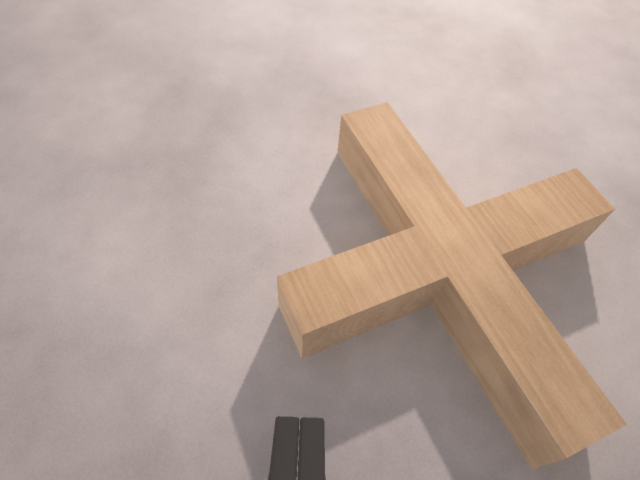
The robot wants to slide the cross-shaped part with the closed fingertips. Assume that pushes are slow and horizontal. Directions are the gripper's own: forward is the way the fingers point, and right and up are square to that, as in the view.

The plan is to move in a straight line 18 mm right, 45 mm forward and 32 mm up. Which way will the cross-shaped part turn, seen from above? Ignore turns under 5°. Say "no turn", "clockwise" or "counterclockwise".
clockwise

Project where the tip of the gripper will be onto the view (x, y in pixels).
(356, 269)

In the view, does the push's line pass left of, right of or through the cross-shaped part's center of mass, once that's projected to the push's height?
Left of it

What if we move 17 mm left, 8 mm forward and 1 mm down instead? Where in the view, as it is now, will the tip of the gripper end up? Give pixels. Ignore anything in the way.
(246, 408)

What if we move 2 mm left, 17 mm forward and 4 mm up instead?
(295, 378)

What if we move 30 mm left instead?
(199, 422)
